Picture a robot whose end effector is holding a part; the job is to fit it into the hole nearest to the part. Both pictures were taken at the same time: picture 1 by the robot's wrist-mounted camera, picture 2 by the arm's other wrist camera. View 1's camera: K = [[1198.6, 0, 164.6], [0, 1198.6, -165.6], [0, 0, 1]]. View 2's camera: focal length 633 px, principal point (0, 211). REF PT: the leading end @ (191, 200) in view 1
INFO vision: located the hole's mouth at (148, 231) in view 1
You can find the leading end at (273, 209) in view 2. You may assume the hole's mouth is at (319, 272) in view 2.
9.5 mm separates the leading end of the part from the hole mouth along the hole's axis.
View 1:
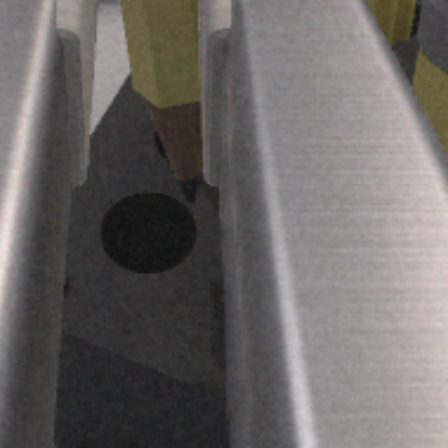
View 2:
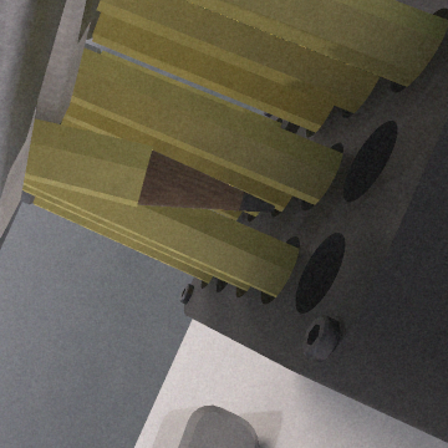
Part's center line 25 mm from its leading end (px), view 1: (170, 44)
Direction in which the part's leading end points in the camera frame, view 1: [0.11, 0.89, 0.45]
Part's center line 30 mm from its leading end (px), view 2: (79, 161)
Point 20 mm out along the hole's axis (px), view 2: (191, 216)
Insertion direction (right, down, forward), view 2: [0.90, 0.41, -0.13]
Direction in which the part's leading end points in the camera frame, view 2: [0.94, 0.26, -0.21]
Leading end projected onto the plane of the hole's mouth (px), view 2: (335, 235)
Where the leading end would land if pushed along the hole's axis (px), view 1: (190, 246)
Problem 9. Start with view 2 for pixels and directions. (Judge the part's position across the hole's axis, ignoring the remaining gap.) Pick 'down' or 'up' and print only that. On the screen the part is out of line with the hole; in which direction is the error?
up
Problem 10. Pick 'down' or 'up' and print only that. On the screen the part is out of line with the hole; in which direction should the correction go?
down
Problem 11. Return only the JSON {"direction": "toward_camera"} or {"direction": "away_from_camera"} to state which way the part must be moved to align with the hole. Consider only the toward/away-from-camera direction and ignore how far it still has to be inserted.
{"direction": "toward_camera"}
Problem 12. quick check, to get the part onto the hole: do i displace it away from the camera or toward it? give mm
toward the camera, 1.1 mm
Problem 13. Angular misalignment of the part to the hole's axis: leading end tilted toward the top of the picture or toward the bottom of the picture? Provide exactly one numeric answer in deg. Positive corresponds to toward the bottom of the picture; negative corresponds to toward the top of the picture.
-10
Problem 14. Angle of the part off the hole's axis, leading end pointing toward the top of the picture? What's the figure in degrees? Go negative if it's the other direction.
10
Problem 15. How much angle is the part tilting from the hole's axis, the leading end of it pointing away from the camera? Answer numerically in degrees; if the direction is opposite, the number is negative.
-3
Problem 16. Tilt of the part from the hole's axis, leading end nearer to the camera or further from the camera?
Nearer
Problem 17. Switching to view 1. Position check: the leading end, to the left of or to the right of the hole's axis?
Right
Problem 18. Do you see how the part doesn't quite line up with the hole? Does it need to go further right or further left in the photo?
It needs to go further left.
